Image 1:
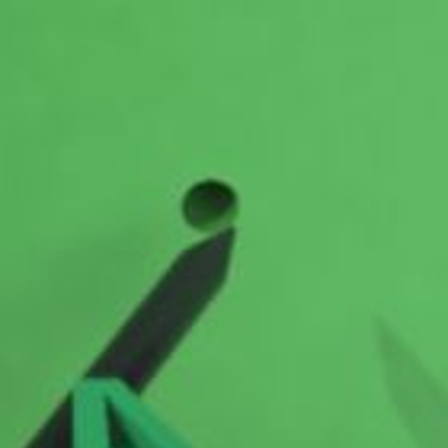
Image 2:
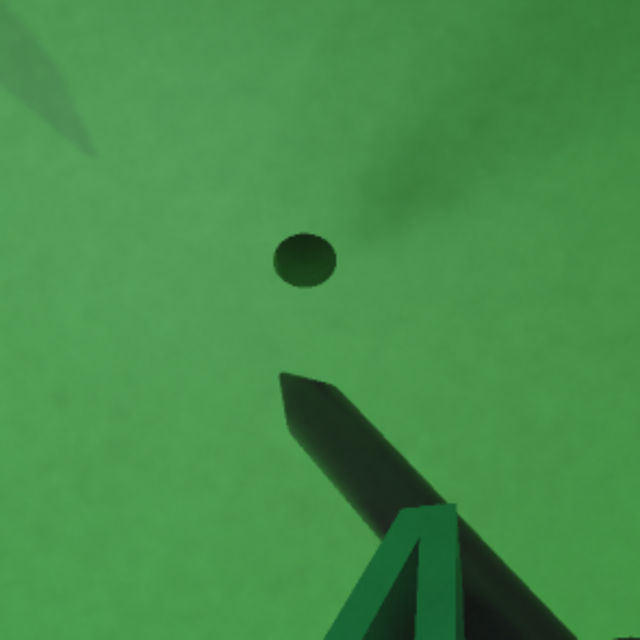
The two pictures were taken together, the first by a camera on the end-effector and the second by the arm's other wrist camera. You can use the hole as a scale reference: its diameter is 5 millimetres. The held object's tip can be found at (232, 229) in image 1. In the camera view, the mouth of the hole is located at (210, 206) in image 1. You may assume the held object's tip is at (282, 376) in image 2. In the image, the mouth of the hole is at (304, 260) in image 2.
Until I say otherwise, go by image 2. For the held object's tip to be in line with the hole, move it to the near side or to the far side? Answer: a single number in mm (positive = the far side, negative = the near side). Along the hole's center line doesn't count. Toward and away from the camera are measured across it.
-3
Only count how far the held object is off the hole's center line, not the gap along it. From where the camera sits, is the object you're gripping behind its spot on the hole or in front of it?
Behind
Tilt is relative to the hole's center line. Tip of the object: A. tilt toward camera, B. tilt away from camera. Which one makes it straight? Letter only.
A
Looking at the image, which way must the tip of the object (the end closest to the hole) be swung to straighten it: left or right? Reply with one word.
right
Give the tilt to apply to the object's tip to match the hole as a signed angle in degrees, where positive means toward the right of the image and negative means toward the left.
+24°
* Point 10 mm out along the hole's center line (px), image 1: (219, 254)
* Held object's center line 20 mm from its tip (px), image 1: (130, 361)
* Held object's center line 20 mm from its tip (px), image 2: (394, 499)
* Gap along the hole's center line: 11 mm
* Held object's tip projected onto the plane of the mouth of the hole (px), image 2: (296, 290)
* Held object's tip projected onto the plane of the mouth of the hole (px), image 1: (222, 177)
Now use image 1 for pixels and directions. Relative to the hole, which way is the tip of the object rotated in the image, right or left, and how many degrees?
Right, 28 degrees
